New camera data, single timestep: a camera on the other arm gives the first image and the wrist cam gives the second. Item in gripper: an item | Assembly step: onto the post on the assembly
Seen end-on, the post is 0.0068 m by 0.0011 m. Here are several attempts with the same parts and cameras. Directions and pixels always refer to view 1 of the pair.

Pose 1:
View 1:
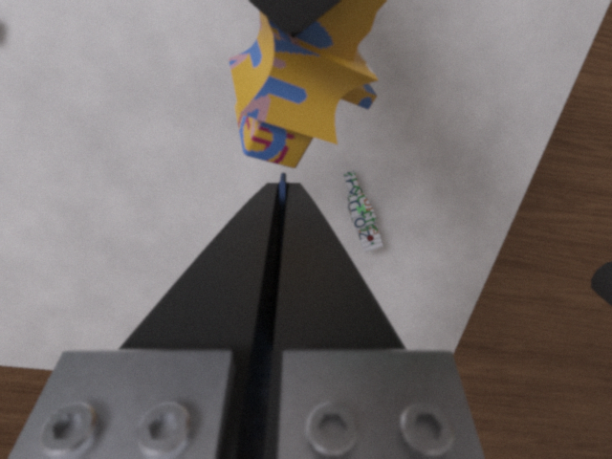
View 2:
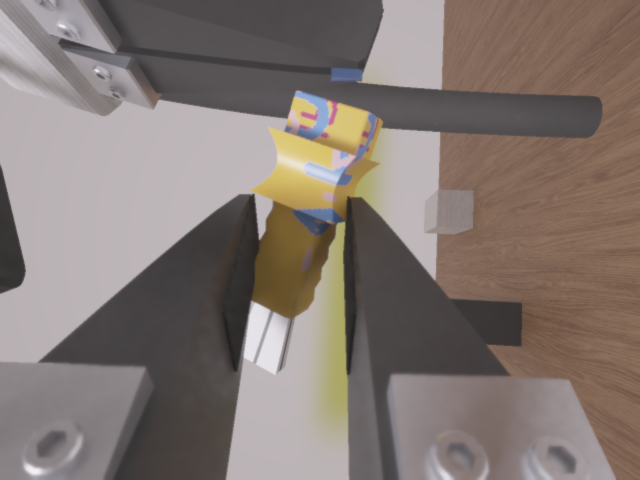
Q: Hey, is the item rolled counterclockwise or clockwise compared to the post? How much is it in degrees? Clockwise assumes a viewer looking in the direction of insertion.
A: 18° counterclockwise
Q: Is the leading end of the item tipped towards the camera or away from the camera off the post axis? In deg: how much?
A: 21° away
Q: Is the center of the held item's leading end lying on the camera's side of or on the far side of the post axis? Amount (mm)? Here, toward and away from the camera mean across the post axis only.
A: 1.1 mm to the camera's side
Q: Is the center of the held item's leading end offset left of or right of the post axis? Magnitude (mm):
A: 3.6 mm left
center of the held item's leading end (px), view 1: (264, 137)
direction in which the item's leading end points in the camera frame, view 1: [-0.45, 0.66, 0.60]
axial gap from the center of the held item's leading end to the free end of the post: 8.6 mm

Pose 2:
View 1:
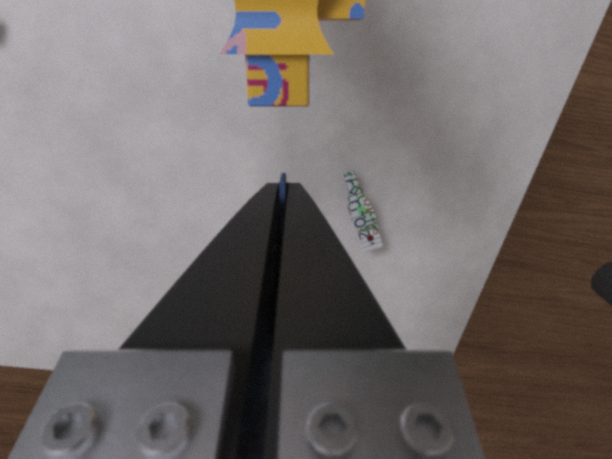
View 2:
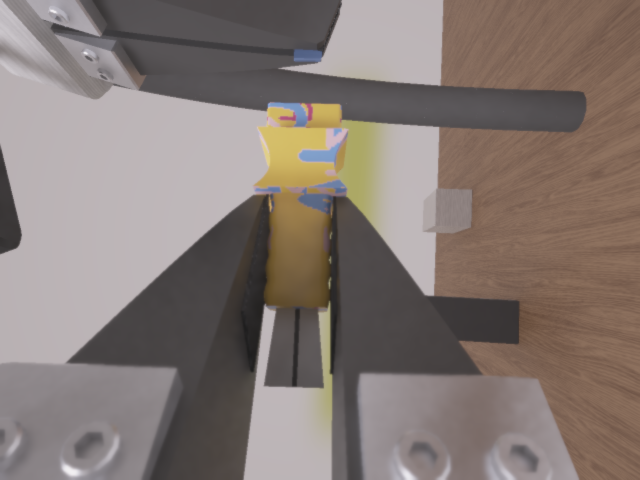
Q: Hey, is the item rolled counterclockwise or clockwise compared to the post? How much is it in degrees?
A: 0°
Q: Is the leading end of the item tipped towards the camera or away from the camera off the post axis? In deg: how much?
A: 0°
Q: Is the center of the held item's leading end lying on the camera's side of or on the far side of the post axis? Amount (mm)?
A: 0.0 mm
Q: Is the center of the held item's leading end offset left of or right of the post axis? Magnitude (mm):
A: 0.0 mm
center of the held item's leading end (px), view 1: (280, 101)
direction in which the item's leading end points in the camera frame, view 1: [0.00, 0.91, 0.40]
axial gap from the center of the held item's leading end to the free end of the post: 15.2 mm

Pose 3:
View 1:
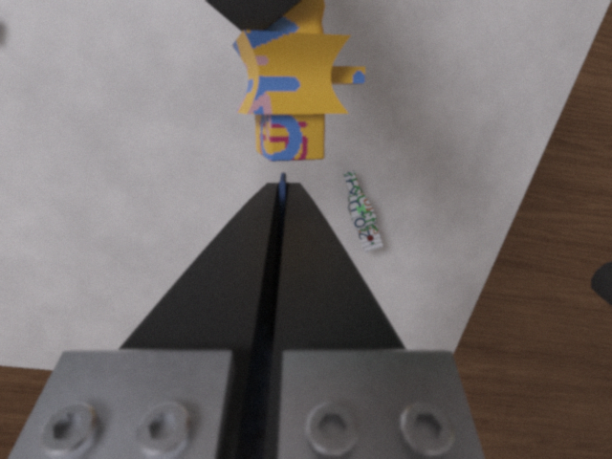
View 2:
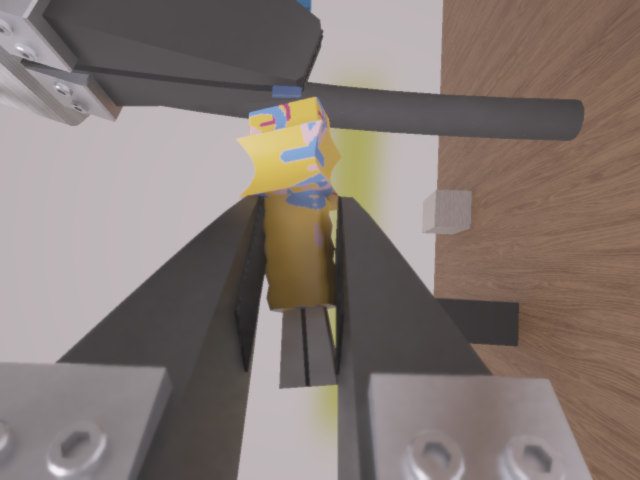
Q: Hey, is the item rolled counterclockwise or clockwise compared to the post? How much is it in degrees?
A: 15° counterclockwise
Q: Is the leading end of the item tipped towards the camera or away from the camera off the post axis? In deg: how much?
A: 7° towards
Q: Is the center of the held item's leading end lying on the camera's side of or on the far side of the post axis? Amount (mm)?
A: 0.8 mm to the far side
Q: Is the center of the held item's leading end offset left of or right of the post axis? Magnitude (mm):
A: 1.2 mm right
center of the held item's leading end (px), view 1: (288, 155)
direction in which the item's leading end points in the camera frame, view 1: [0.00, 0.95, 0.30]
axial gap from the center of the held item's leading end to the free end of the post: 4.3 mm

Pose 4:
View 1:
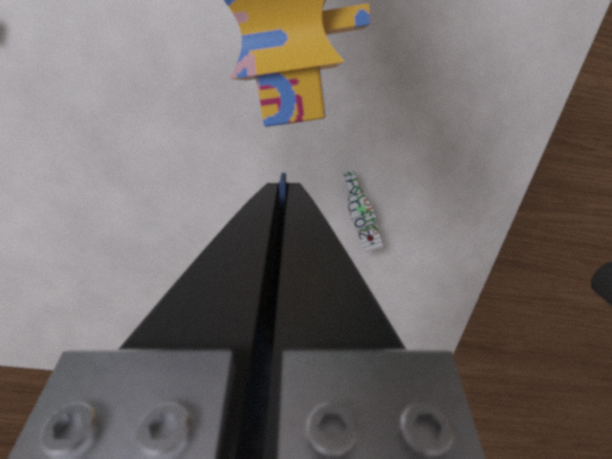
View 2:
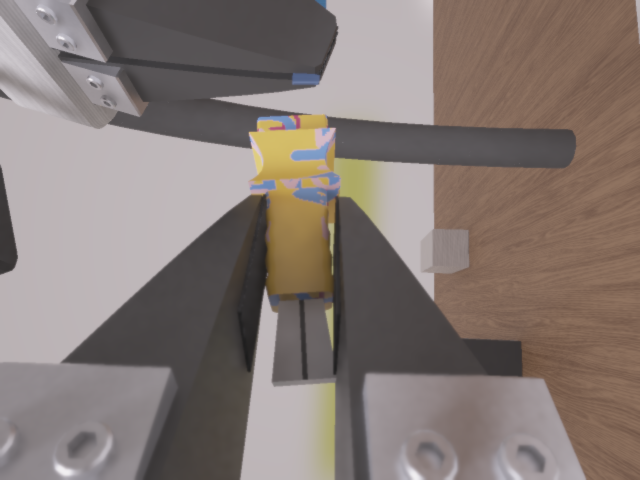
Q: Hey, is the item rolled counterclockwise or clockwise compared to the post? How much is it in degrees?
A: 0°
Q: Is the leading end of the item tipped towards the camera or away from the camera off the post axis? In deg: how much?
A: 5° towards
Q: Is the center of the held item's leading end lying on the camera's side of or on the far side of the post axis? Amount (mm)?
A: 3.0 mm to the camera's side
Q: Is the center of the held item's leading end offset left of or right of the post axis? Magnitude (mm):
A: 2.8 mm right
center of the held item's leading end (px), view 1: (295, 119)
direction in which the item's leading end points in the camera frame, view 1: [0.14, 0.94, 0.33]
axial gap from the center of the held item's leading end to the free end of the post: 12.2 mm

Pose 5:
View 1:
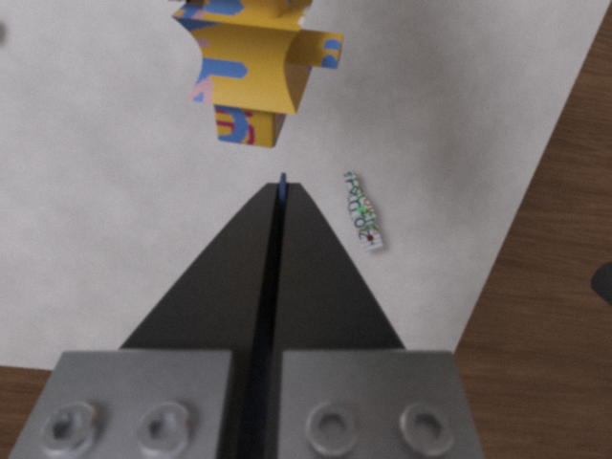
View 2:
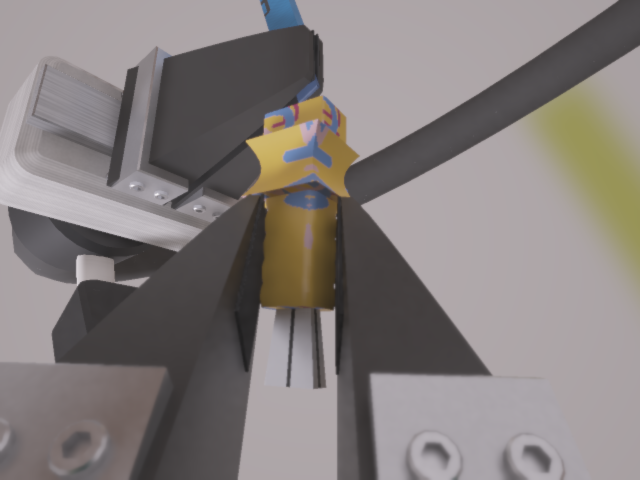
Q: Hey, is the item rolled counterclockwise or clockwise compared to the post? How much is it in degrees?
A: 9° clockwise
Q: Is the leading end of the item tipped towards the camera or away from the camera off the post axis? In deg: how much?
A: 23° away
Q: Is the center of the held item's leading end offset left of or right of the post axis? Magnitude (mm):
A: 5.0 mm left
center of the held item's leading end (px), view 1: (256, 121)
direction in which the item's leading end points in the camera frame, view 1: [-0.05, 0.69, 0.72]
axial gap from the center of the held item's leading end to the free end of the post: 11.3 mm
